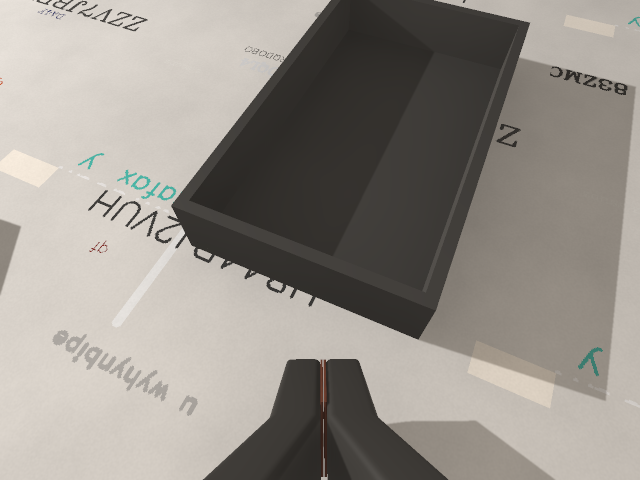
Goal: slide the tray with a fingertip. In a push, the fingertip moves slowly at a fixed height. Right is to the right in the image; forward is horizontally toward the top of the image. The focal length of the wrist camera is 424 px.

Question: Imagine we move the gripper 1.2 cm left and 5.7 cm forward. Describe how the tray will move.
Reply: It slides, and turns clockwise by about 10° (seen from above).

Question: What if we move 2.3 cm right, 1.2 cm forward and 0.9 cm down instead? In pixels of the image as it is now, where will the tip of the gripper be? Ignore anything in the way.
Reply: [397, 357]
